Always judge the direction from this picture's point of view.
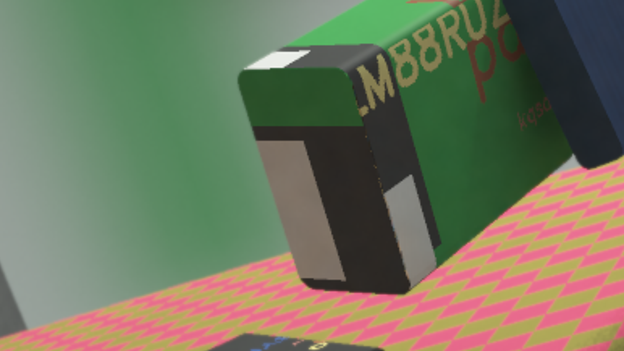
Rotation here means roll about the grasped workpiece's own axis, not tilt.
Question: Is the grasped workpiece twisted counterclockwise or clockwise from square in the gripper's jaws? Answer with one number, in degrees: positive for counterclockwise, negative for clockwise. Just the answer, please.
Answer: -18.0
